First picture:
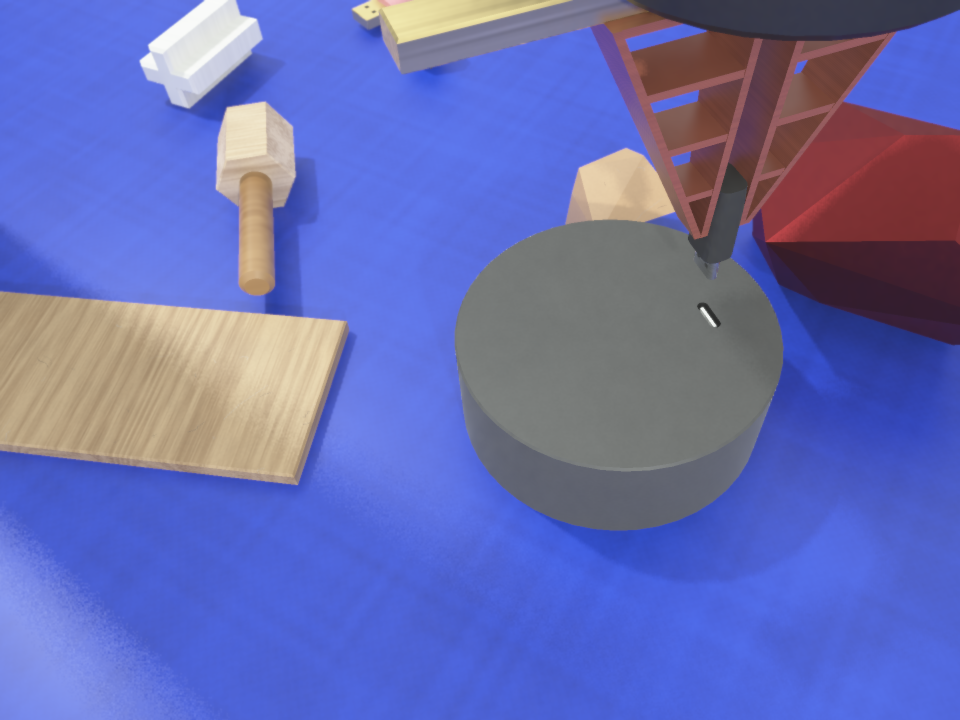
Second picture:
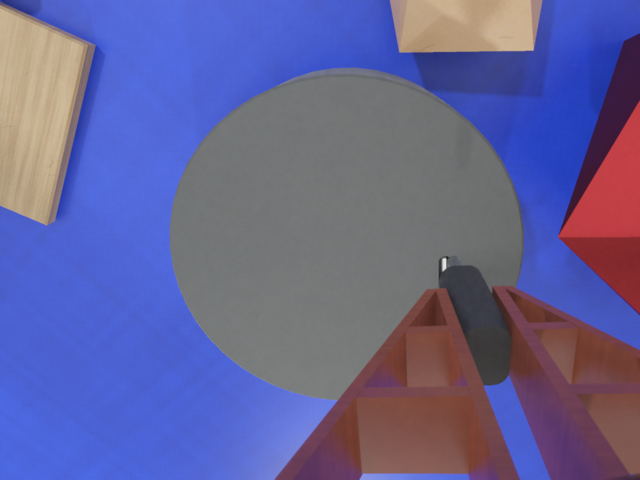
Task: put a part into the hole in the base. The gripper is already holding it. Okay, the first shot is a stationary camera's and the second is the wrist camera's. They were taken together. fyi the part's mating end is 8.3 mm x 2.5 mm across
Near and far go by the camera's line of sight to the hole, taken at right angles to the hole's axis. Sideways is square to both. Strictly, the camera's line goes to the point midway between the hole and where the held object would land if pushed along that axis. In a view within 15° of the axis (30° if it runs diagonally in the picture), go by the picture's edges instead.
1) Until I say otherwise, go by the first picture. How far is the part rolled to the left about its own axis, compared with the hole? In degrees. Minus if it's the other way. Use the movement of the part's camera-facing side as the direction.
0
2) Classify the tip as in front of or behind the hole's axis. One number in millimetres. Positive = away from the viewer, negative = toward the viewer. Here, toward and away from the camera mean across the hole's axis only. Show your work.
The first picture: tip at (704, 268), hole at (708, 314)
The second picture: tip at (453, 274), hole at (445, 273)
Let g be the gap along the axis, d the offset away from the first picture's camera, and s the offset to the right in the first picture
s ≈ -3.4 mm
In the first picture it looks 10.5 mm out along the axis: 0.67 g + 0.74 d + 0.01 s = 10.5
In the second picture it looks 0.6 mm out along the axis: 0.45 g - 0.5 d + 0.74 s = 0.6
Solving: g = 11.3 mm, d = 4.0 mm
Answer: 4.0
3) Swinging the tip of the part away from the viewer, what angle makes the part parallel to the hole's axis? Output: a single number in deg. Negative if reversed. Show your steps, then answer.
Tip at (704, 268)
20 mm back along its center line: (718, 204)
If it were straight, that would be at (718, 204)
The difference has a component of 0.0 px away from the viewer
At about 3.07 px/mm, that's 0.0 / 3.07 = 0.0 mm
Its back end leans asin(0.0 / 20) = 0° that way
Answer: 0
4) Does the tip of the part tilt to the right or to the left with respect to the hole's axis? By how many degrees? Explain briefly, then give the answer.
Tip at (704, 268)
20 mm back along its center line: (718, 204)
If it were straight, that would be at (718, 204)
The difference has a component of 0.0 px to the right
At about 4.71 px/mm, that's 0.0 / 4.71 = 0.0 mm
Its back end leans asin(0.0 / 20) = 0° that way
Answer: 0°
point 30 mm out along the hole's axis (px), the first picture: (730, 223)
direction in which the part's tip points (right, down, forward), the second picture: [0.09, -0.37, 0.92]
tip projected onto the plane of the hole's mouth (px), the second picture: (444, 252)
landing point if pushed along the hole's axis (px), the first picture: (697, 300)
